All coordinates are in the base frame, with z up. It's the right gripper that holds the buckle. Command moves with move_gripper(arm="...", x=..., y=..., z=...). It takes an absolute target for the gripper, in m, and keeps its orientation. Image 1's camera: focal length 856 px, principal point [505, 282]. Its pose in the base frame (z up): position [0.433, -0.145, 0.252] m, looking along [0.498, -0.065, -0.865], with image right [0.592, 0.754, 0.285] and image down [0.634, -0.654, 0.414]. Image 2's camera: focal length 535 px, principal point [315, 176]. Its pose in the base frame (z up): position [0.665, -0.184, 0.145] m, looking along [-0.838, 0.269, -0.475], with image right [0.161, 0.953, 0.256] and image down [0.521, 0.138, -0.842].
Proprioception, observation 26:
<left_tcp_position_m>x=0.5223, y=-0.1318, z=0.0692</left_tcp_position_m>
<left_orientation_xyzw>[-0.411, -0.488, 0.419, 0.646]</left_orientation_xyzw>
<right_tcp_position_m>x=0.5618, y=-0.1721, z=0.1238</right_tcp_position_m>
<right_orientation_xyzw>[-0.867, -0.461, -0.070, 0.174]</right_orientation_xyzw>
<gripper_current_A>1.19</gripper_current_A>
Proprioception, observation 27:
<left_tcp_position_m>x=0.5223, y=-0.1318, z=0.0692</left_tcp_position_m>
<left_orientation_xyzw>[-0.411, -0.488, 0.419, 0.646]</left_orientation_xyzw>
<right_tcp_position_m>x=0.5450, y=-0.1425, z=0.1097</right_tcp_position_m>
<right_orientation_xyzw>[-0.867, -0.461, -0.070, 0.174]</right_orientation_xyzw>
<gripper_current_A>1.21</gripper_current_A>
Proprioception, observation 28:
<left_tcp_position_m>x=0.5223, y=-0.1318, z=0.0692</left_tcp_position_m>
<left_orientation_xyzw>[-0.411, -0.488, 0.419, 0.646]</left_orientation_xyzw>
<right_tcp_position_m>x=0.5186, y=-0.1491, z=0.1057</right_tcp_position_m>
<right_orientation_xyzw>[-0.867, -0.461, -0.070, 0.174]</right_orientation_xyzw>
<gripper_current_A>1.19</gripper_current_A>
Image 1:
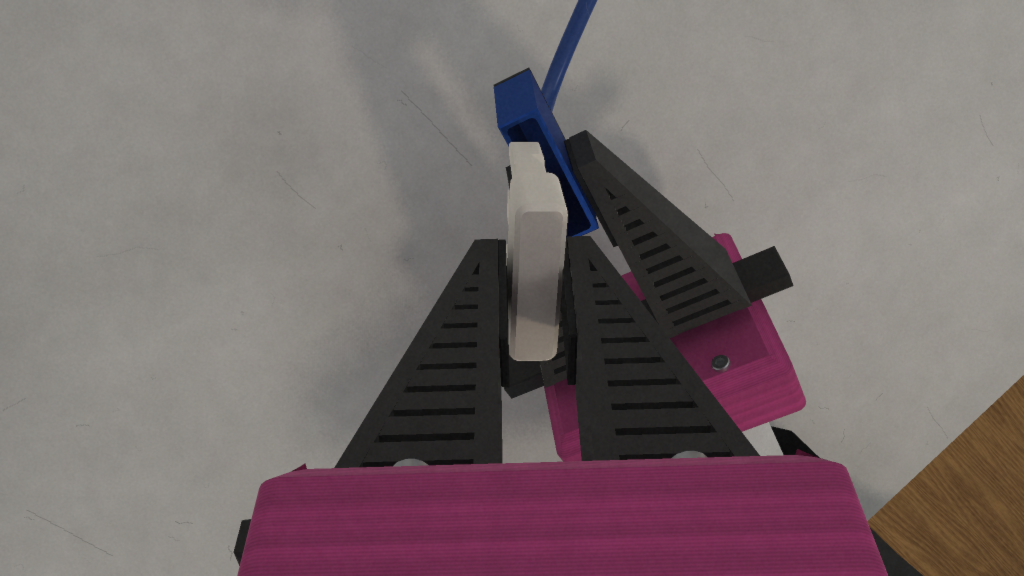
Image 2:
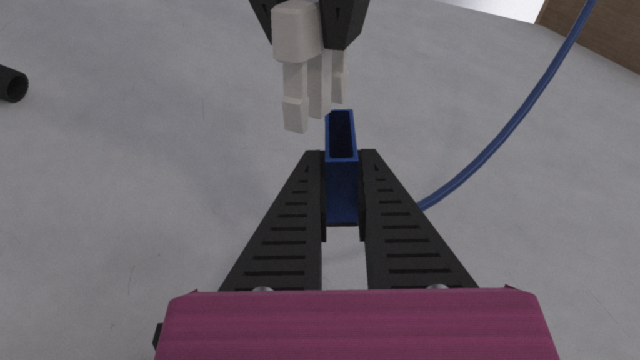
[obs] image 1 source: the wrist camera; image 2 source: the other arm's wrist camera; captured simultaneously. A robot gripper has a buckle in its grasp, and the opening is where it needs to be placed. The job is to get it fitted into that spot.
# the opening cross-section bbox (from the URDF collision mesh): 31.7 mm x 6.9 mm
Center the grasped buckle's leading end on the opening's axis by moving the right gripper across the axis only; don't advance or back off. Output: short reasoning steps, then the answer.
Now at x=0.5186, y=-0.1491, z=0.1057
Move by x=0.0026, y=0.0064, z=0.0019
x: 0.5186 + 0.0026 = 0.5212
y: -0.1491 + 0.0064 = -0.1427
z: 0.1057 + 0.0019 = 0.1076
Final answer: move_gripper(arm="right", x=0.5212, y=-0.1427, z=0.1076)
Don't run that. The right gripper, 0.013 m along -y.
move_gripper(arm="right", x=0.5186, y=-0.1621, z=0.1057)
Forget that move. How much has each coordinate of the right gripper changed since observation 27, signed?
x=-0.0264, y=-0.0066, z=-0.0040
